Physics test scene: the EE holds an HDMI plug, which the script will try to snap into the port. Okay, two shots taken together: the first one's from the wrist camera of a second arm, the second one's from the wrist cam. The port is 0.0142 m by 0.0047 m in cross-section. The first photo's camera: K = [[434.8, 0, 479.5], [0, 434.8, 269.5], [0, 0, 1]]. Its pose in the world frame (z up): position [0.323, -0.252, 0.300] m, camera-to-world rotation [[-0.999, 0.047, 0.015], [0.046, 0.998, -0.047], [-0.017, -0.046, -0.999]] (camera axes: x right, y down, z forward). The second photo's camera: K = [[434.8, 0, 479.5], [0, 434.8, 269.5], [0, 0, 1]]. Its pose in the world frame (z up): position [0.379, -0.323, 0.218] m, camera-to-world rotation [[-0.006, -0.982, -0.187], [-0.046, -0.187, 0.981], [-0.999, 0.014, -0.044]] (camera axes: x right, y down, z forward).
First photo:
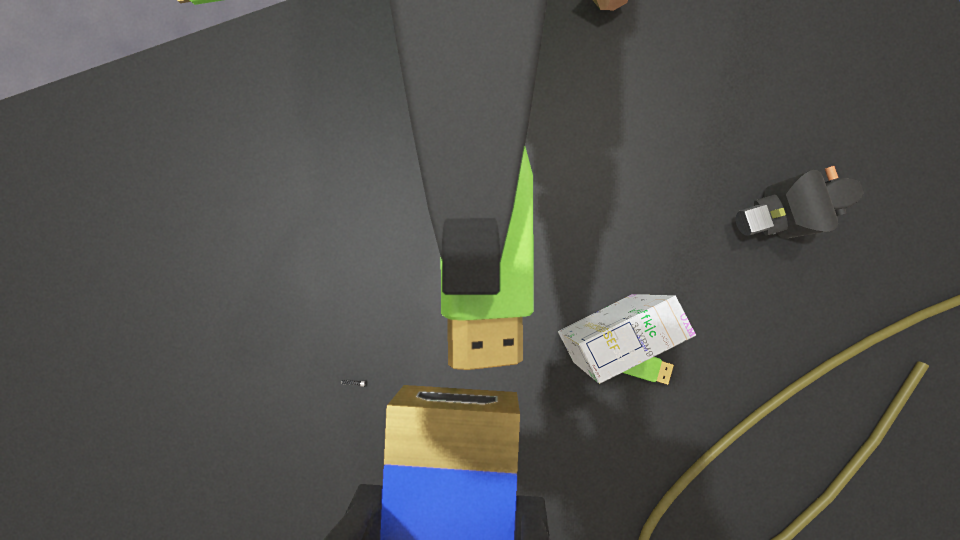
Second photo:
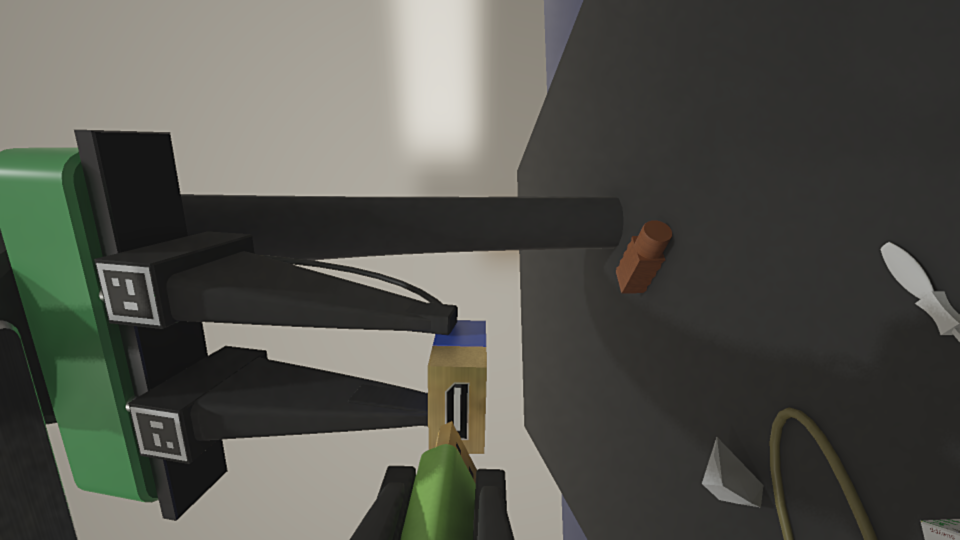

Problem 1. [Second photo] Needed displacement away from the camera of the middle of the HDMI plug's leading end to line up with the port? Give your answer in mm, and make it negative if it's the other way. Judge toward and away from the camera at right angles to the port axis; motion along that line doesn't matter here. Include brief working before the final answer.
The second photo: leading end at (456, 451), port at (456, 411)
The first photo: leading end at (488, 364), port at (456, 398)
Let g be the gap along the axis, d the offset away from the second photo's camera, and s the offset to the right in the second photo
s ≈ 0.7 mm
In the second photo it looks 8.1 mm out along the axis: 0.57 g + 0.82 d = 8.1
In the first photo it looks 6.1 mm out along the axis: 0.96 g - 0.04 d + 0.29 s = 6.1
Solving: g = 6.4 mm, d = 5.5 mm
Answer: -5.5
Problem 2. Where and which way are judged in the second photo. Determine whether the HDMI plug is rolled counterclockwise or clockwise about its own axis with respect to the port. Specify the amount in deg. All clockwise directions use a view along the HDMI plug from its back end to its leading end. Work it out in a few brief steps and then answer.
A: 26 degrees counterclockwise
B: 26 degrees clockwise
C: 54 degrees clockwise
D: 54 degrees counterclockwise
Across its leading end, its midline runs from (447, 454) to (466, 447)
Matched to the port, that would run from (446, 450) to (467, 451)
So it's rolled about 26° counterclockwise
Answer: A
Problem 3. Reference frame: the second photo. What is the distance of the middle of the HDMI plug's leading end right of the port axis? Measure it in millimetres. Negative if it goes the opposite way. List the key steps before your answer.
Leading end at (456, 451), port at (456, 411)
Gap along the axis ≈ 6.4 mm
Pushed straight in, it lands at (458, 432)
Its miss has a component of 2.9 px right
Scale that way ≈ 4.4 px/mm
Offset = 2.9 / 4.4 = 0.7 mm
Answer: 0.7
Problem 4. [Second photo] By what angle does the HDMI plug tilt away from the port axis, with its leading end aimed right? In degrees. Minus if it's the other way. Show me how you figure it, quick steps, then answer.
Leading end at (456, 451)
20 mm back along its center line: (447, 525)
If it were straight, that would be at (450, 530)
The difference has a component of 3.1 px left
At about 5.86 px/mm, that's 3.1 / 5.86 = 0.5 mm
Its back end leans asin(0.5 / 20) = 1° that way, so its leading end points right
Answer: 1
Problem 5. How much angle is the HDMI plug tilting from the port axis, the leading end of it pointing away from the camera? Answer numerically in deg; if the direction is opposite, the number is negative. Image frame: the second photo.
3
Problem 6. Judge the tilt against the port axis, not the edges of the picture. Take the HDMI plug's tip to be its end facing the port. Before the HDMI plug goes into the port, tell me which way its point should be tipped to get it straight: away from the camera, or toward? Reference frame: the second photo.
Toward
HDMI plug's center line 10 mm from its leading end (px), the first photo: (487, 310)
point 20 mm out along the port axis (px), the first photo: (462, 289)
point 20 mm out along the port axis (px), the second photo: (451, 477)
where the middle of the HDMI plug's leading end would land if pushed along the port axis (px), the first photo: (486, 399)
